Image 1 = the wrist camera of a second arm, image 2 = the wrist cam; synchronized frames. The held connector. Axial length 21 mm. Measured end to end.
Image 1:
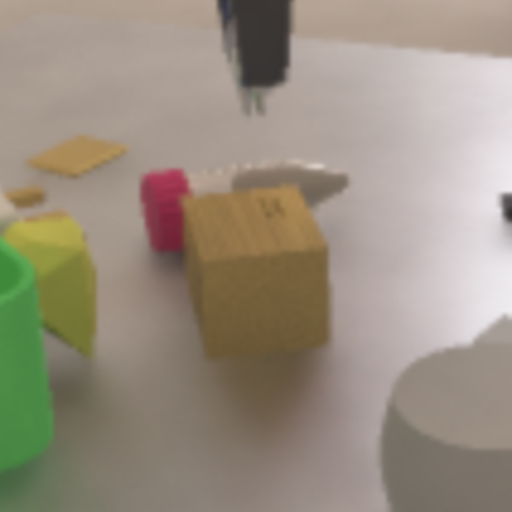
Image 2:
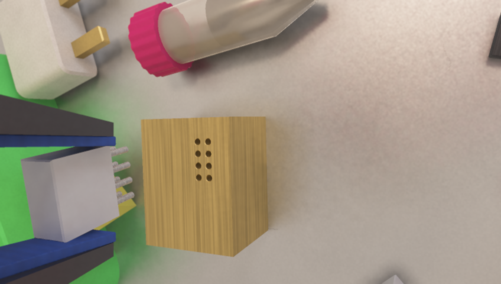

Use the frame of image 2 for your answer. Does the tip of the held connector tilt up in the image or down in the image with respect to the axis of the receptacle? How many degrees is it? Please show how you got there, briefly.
Tip at (122,172)
20 mm back along its center line: (44,200)
If it were straight, that would be at (42,187)
The difference has a component of 13.0 px down in the image
At about 5.62 px/mm, that's 13.0 / 5.62 = 2.3 mm
Its back end leans asin(2.3 / 20) = 7° that way, so its tip points up in the image
Final answer: 7° up

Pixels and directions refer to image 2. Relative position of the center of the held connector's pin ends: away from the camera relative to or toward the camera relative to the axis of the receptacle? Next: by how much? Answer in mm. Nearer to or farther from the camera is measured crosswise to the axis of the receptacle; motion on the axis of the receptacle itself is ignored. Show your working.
Image 2: tip at (122,172), receptacle at (202,159)
Image 1: tip at (251,106), receptacle at (271,206)
Let g be the gap along the axis, d the offset away from image 2's camera, and s the offset downward in image 2
s ≈ -0.9 mm
In image 2 it looks 18.2 mm out along the axis: 0.53 g + 0.85 d + 0.01 s = 18.2
In image 1 it looks 25.1 mm out along the axis: 0.92 g - 0.14 d - 0.38 s = 25.1
Solving: g = 27.6 mm, d = 4.2 mm
Final answer: 4.2 mm away

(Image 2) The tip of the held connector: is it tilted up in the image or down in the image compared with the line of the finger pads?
up

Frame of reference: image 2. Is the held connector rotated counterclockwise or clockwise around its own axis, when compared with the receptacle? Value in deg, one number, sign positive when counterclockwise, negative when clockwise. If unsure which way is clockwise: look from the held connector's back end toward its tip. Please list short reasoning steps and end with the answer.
Across its tip, its midline runs from (119,147) to (126,196)
Matched to the receptacle, that would run from (119,147) to (126,196)
So it's rolled about 0°
Final answer: 0
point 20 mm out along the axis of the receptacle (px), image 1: (269,133)
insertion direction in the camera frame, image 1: [0.05, 0.96, 0.29]
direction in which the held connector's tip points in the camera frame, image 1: [0.03, 0.92, 0.39]
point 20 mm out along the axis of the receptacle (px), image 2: (159,168)
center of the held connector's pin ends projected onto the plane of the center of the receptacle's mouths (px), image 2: (190,159)
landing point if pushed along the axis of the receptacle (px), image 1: (255,207)
